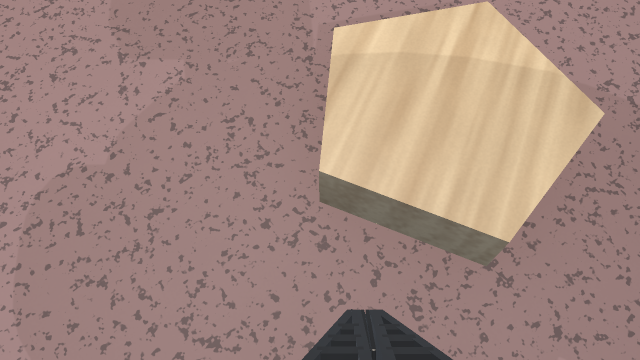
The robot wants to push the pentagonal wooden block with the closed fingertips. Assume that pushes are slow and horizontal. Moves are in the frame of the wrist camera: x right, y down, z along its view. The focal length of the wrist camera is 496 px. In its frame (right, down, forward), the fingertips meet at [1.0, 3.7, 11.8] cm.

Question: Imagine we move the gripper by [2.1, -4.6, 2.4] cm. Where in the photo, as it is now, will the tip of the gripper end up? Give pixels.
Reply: [428, 149]

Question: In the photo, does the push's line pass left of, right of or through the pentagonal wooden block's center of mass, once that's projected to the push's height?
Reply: Through it

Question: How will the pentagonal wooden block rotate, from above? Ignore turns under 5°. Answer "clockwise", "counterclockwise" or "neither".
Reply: neither

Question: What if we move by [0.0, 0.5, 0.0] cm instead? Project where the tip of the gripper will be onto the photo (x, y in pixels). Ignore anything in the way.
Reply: [364, 357]

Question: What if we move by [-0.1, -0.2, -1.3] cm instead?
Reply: [365, 348]
